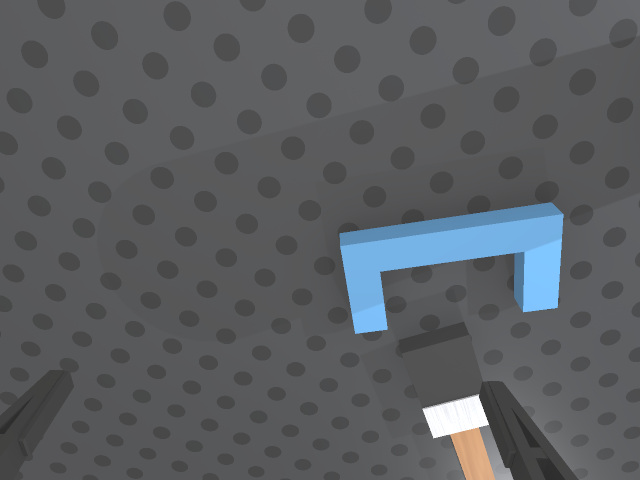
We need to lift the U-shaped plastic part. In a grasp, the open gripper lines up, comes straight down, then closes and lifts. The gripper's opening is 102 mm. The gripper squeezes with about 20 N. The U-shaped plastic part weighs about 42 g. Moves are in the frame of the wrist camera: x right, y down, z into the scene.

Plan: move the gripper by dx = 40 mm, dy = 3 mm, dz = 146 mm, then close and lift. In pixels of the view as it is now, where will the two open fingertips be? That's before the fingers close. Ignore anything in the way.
(279, 309) and (465, 313)

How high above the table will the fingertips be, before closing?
8 mm

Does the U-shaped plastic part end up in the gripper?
Yes.
